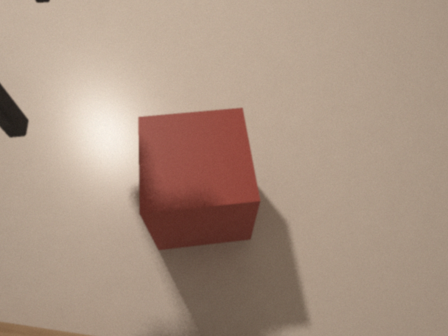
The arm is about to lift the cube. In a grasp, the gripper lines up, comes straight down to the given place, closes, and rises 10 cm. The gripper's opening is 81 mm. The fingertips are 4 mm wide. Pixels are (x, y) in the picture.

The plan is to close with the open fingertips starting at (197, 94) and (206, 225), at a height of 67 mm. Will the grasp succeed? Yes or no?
No
